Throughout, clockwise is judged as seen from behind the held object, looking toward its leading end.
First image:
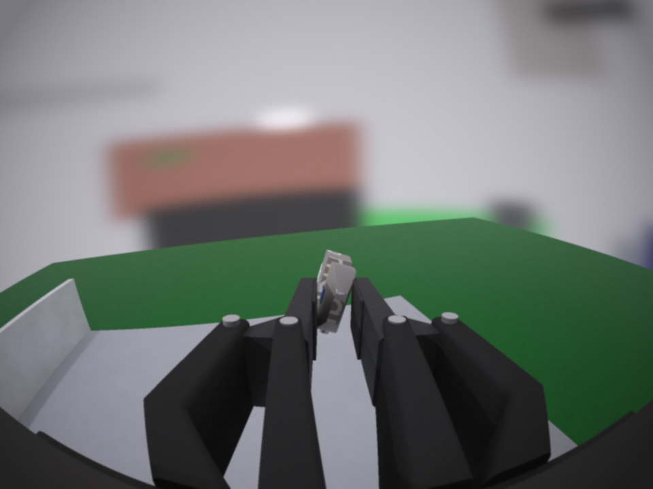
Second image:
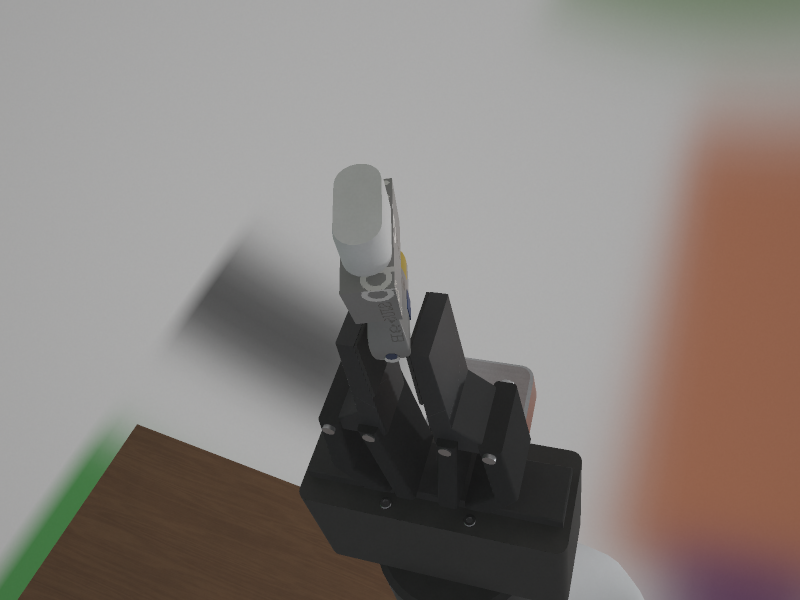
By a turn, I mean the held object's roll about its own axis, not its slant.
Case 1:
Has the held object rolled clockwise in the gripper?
yes
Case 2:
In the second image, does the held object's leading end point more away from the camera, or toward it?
toward
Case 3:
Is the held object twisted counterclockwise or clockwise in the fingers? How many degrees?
clockwise, 17 degrees
